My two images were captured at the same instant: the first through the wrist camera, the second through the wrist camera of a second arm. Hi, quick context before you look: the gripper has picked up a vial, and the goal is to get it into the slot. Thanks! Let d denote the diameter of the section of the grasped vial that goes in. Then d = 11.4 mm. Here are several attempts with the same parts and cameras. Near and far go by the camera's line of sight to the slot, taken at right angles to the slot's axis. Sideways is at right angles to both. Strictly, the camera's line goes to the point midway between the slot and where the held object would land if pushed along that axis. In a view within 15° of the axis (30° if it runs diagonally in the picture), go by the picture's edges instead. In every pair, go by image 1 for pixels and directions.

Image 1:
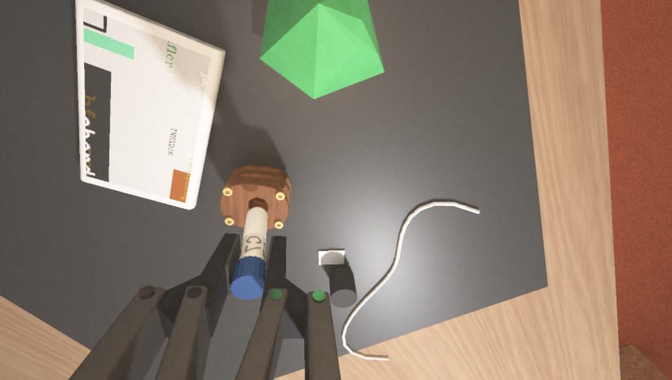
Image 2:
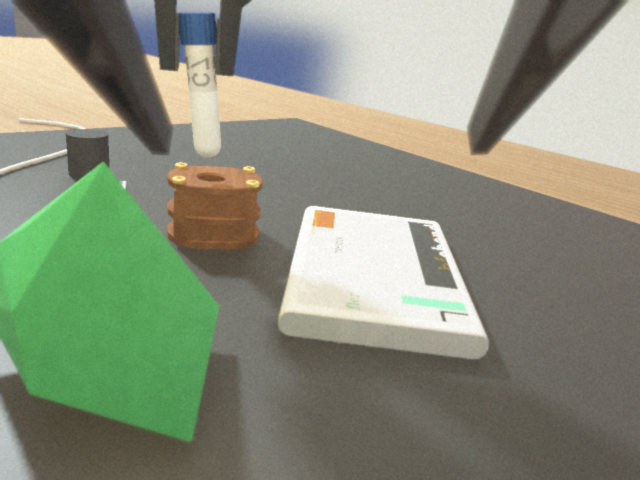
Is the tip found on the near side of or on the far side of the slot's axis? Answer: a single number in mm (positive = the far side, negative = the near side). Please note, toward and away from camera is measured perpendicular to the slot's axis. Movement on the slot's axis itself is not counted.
-3.4
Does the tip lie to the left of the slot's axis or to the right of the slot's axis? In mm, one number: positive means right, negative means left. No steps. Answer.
1.1
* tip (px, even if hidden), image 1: (257, 211)
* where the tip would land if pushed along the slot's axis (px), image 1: (260, 202)
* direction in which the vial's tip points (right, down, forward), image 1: [-0.18, -0.48, 0.86]

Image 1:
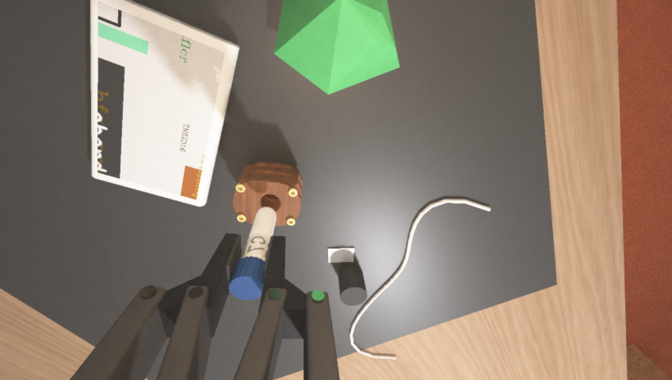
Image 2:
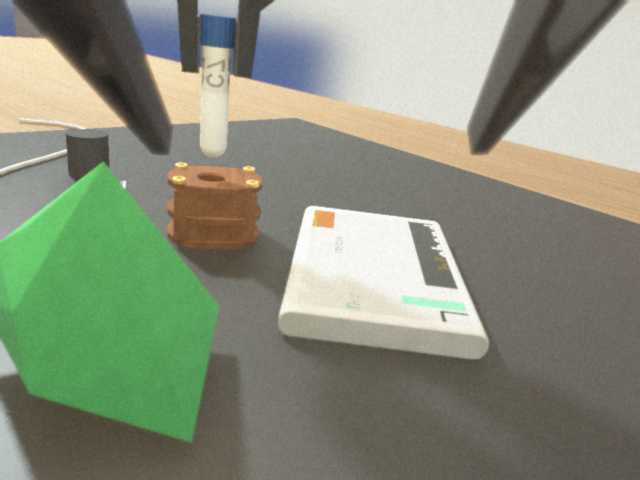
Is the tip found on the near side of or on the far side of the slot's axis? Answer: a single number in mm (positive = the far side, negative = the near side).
0.0
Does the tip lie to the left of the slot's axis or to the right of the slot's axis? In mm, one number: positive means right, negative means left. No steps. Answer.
0.0
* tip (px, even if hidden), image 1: (267, 211)
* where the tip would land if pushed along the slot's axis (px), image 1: (269, 203)
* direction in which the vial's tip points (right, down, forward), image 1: [-0.07, -0.49, 0.87]

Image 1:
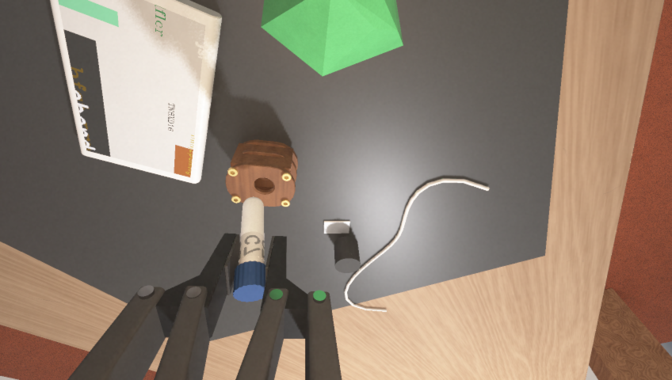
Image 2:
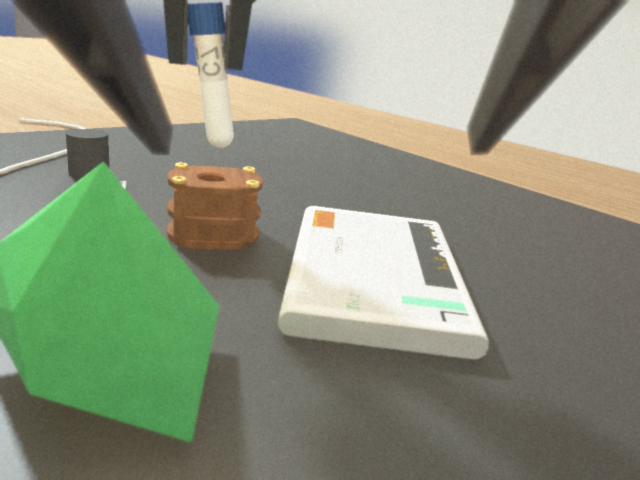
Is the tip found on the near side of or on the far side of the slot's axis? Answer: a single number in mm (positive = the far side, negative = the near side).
-0.1
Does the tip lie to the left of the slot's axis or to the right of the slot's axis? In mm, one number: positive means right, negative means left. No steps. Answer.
-3.6
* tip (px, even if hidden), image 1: (253, 200)
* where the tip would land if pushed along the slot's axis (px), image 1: (257, 184)
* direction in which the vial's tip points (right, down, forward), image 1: [-0.20, -0.66, 0.72]

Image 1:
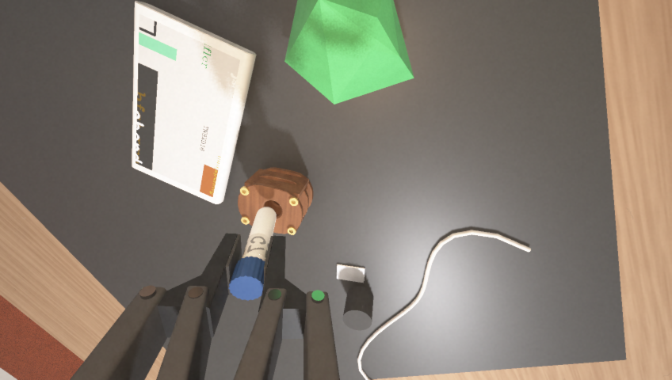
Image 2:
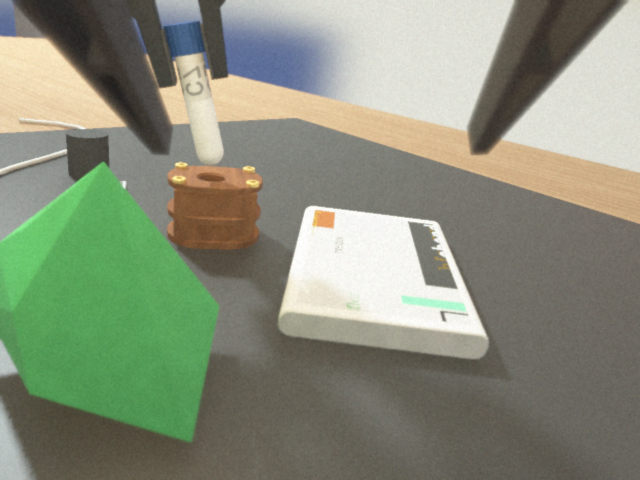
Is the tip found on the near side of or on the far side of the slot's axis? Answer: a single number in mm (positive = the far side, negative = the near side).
-2.4
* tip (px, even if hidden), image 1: (267, 211)
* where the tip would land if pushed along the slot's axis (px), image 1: (272, 205)
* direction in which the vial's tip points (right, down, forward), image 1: [-0.07, -0.49, 0.87]

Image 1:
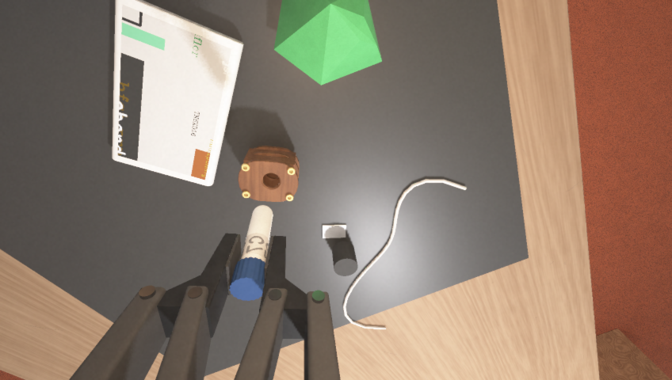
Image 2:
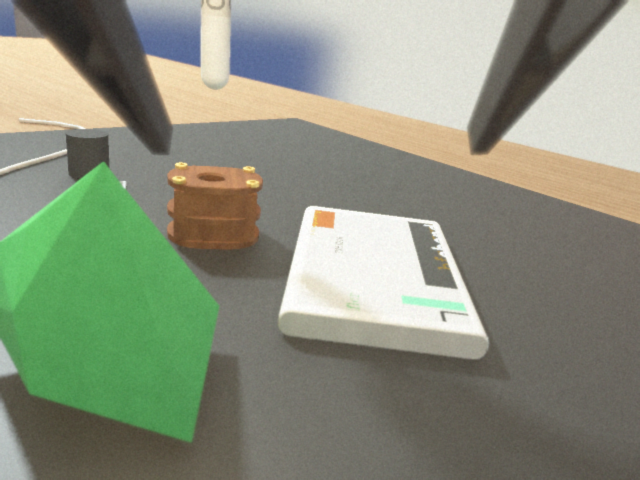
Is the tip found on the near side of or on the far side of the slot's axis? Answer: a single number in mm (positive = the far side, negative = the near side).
-1.6
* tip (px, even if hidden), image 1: (263, 209)
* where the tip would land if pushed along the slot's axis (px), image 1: (271, 179)
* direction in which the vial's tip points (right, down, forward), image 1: [-0.10, -0.52, 0.85]

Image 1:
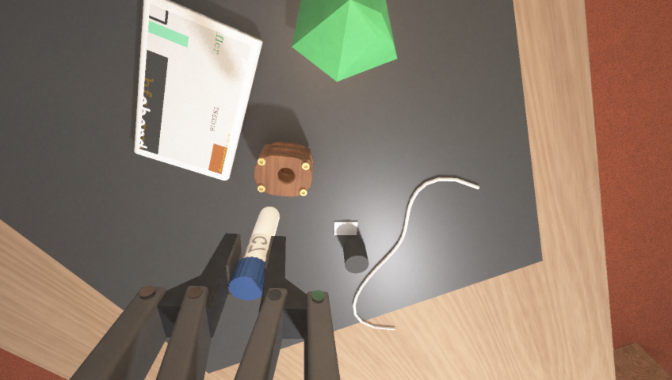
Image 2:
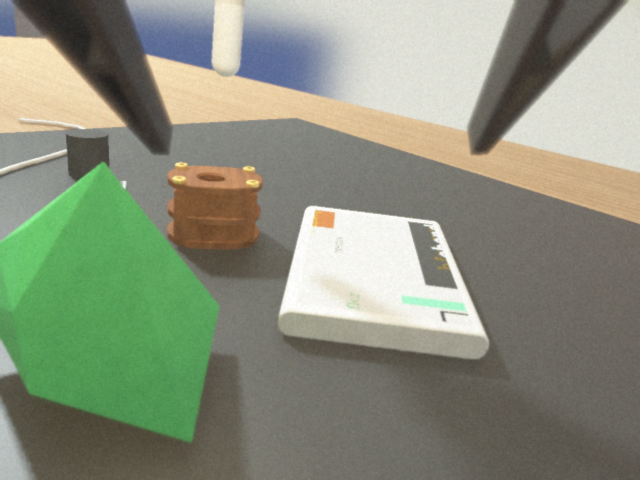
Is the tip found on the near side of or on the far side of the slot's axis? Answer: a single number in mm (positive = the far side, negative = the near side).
3.0
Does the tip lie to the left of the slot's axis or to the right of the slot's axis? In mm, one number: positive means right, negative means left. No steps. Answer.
-3.4
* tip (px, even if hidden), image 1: (271, 210)
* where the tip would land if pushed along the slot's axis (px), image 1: (280, 178)
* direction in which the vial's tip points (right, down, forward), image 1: [-0.03, -0.49, 0.87]
